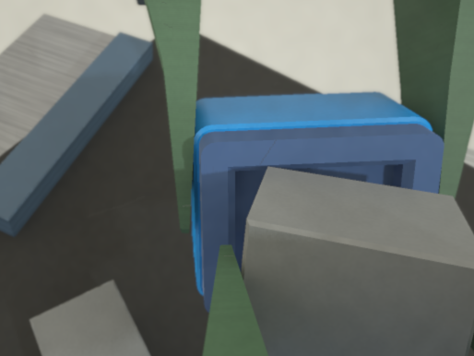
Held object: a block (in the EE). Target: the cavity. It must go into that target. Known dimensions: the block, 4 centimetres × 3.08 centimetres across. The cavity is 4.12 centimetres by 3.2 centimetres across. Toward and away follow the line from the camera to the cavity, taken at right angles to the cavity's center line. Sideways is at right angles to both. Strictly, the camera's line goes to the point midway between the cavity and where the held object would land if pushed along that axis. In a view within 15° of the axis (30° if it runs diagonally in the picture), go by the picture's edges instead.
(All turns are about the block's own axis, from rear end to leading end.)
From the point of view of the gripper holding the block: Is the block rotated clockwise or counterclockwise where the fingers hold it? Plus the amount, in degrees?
6 degrees clockwise

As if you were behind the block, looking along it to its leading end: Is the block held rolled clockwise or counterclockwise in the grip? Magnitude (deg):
6 degrees clockwise
